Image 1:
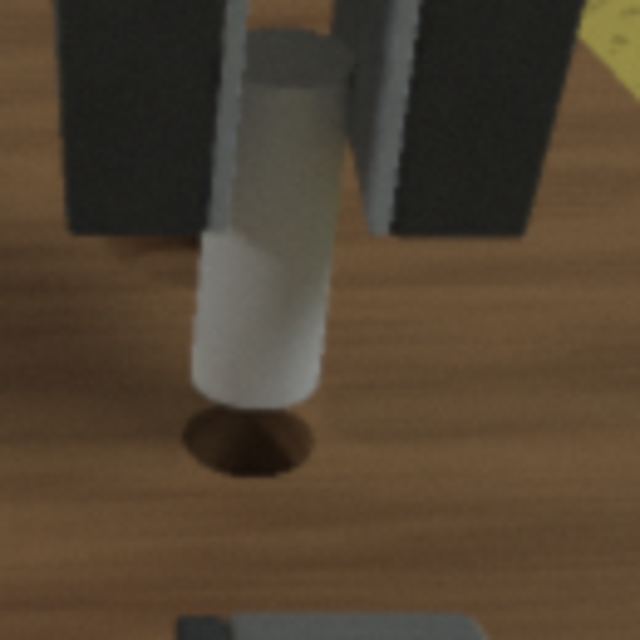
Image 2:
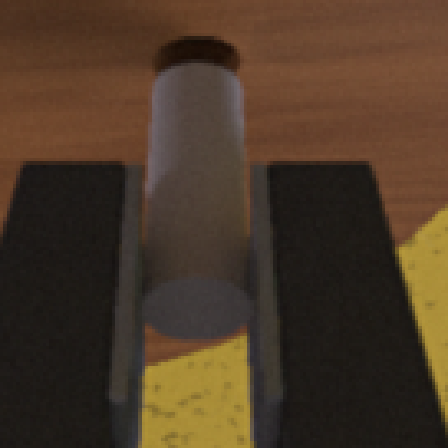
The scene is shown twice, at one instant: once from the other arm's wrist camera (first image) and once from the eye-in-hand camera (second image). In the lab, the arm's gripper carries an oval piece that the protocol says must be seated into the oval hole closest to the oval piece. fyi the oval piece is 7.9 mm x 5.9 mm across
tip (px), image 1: (254, 375)
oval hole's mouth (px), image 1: (248, 439)
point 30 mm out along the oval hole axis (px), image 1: (303, 74)
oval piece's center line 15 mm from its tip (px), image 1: (273, 185)
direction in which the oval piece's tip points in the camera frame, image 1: [-0.03, 0.85, 0.52]
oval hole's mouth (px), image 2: (196, 62)
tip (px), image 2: (197, 90)
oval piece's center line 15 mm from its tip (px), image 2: (196, 213)
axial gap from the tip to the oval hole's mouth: 4.8 mm
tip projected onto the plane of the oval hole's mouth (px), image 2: (196, 55)
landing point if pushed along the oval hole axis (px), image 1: (246, 428)

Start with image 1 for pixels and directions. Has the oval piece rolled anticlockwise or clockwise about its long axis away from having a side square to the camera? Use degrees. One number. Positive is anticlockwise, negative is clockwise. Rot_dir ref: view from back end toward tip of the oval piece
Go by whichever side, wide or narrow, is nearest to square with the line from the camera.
10.0

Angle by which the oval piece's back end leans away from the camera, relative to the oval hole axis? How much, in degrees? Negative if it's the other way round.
3.4

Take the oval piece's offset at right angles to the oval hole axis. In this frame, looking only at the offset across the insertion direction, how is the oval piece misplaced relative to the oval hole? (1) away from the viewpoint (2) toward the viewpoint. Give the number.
1

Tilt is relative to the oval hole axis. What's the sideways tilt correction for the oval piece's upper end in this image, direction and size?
Right, 2.0°

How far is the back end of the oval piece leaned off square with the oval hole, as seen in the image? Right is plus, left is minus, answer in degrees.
-2.0°

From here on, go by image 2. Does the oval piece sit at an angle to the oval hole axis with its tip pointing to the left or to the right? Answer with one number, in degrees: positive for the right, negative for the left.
1.1

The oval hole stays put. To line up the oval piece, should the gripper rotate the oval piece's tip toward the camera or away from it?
Rotate the tip 3.8° toward the camera.
